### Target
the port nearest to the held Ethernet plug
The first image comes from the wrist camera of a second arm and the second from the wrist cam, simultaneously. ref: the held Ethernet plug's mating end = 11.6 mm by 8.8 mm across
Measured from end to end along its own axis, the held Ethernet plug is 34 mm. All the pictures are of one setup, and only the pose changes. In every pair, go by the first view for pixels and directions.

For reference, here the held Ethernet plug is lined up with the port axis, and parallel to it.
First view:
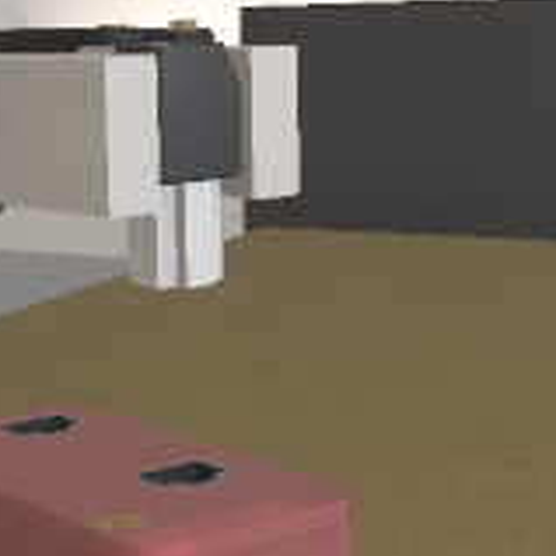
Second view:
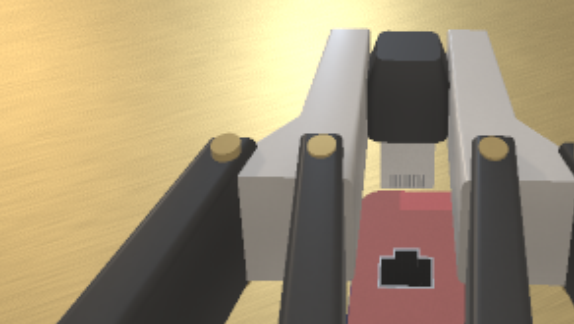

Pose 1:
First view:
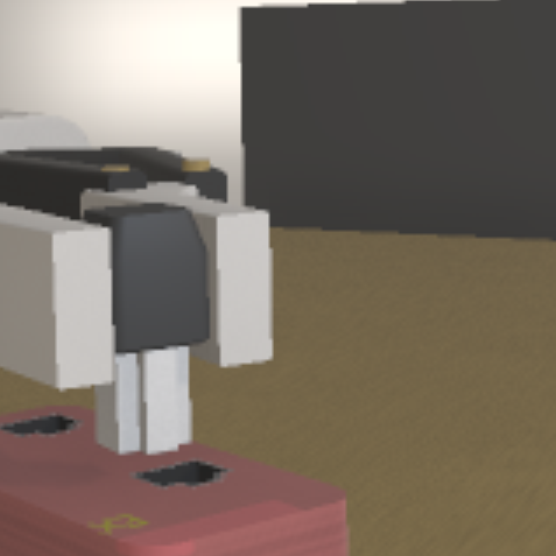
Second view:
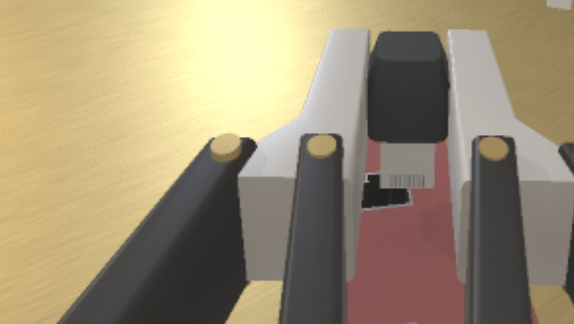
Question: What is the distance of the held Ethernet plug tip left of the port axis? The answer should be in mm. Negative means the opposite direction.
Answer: 5.1
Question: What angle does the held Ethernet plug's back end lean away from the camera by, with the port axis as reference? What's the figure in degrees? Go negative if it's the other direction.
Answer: 0
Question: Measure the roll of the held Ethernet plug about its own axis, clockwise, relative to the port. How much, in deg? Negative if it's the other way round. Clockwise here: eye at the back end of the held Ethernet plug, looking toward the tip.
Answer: 9
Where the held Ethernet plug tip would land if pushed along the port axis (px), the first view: [144, 478]

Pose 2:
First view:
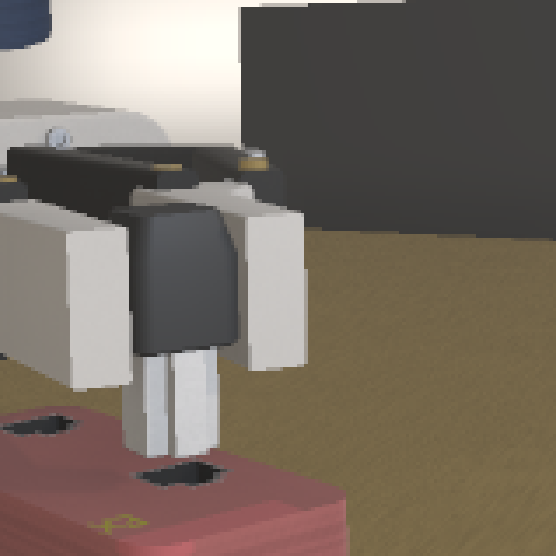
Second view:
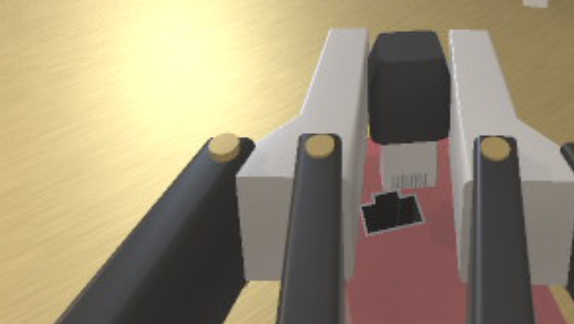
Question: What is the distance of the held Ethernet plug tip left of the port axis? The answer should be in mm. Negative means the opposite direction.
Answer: 1.2
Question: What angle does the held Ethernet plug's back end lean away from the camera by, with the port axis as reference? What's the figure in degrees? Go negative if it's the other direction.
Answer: 0
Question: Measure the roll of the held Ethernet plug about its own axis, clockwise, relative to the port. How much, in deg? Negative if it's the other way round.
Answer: 9
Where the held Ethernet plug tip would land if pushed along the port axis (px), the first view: [172, 484]

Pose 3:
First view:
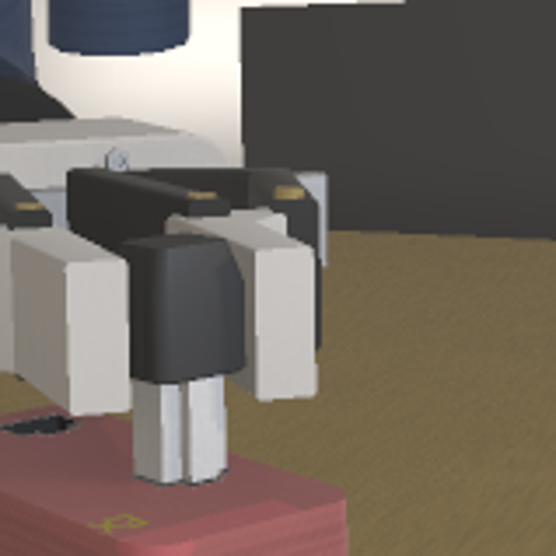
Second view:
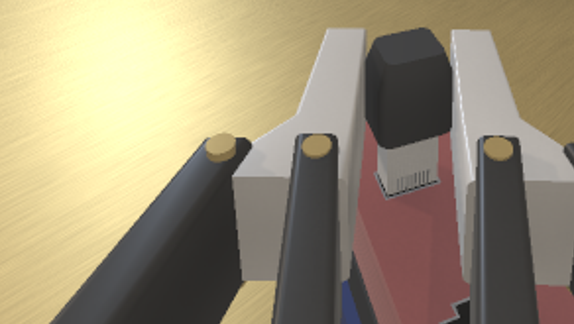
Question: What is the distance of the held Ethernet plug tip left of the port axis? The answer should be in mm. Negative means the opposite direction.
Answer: 0.0
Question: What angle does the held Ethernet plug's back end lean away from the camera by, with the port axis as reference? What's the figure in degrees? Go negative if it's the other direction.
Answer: 0
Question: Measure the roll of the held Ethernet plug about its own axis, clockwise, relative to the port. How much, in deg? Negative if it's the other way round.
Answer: 0
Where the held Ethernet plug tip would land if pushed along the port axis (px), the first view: [180, 473]

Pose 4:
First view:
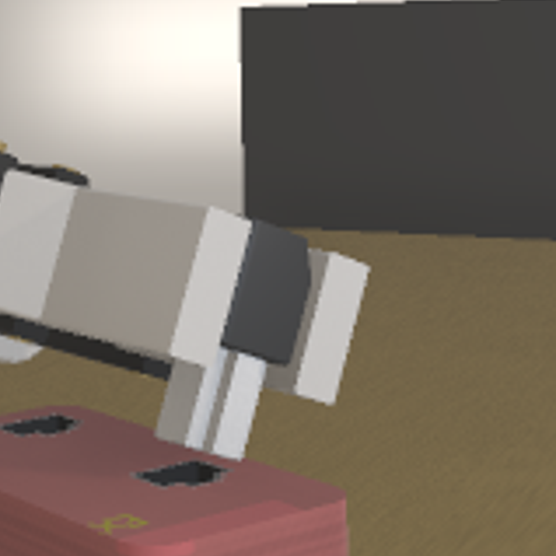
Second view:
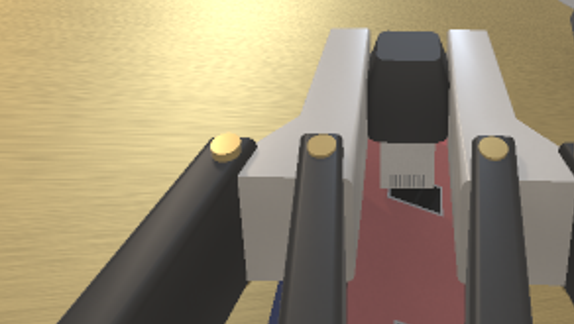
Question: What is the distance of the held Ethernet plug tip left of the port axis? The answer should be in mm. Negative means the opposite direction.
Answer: -2.5
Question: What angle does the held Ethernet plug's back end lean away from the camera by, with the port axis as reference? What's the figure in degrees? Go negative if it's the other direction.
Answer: 14
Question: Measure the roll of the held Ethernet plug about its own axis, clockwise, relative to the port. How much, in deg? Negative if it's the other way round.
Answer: -2
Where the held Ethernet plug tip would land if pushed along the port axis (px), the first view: [198, 469]

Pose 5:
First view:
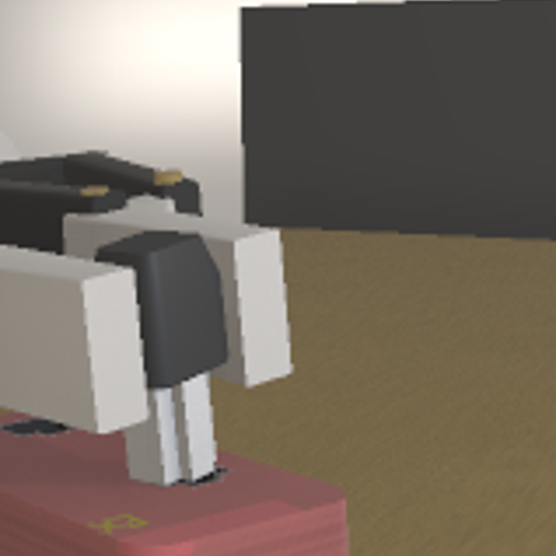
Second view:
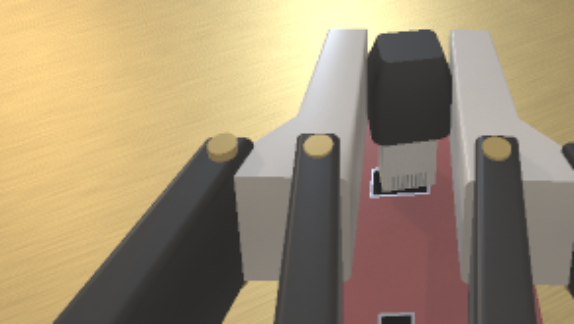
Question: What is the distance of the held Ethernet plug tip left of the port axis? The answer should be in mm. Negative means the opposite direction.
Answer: 1.0
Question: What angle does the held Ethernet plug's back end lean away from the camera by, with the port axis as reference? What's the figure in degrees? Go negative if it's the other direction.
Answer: -4
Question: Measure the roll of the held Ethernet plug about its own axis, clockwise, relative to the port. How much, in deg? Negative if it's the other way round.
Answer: -12
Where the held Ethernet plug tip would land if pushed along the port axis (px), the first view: [173, 475]
